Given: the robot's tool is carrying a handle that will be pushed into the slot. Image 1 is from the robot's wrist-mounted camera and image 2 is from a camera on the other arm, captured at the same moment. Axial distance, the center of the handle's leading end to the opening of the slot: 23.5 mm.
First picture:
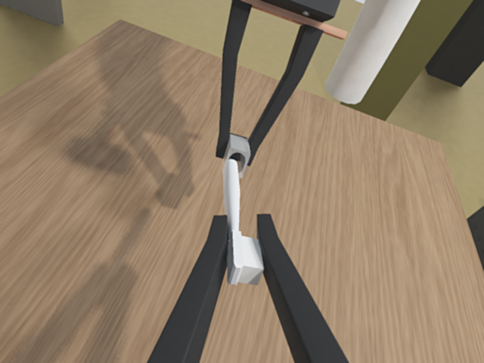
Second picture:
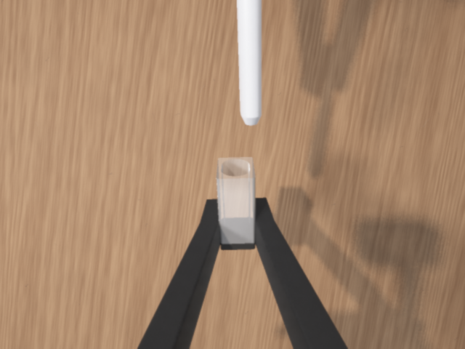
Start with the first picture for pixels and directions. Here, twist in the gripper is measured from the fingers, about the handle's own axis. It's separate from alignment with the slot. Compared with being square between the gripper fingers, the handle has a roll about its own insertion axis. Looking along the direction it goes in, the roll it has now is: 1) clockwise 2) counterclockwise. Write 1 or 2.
1
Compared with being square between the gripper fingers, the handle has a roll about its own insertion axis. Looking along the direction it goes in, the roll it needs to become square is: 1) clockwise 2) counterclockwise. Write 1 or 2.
2
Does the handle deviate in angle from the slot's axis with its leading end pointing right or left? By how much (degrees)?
Left, 0.6 deg
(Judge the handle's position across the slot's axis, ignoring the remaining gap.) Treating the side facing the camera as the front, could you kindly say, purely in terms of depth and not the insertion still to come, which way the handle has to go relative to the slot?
Toward the back
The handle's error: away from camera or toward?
Toward the camera.
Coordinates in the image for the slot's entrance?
(236, 163)
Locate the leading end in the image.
(230, 166)
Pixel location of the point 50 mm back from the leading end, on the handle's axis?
(231, 198)
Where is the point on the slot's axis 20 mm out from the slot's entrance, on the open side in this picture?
(236, 173)
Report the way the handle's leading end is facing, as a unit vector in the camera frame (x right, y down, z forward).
[-0.05, -0.43, 0.90]
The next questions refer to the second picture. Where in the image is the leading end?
(250, 122)
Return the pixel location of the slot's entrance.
(235, 167)
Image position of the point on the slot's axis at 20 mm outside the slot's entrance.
(234, 126)
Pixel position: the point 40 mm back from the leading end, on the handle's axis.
(249, 16)
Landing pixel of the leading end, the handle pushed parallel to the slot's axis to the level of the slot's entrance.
(251, 172)
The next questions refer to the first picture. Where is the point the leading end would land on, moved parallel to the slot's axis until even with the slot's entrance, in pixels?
(229, 154)
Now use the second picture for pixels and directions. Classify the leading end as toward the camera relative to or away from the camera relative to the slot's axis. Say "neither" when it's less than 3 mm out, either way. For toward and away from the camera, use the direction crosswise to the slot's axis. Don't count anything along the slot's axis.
Toward
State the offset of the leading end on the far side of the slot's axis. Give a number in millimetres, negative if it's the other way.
-5.4
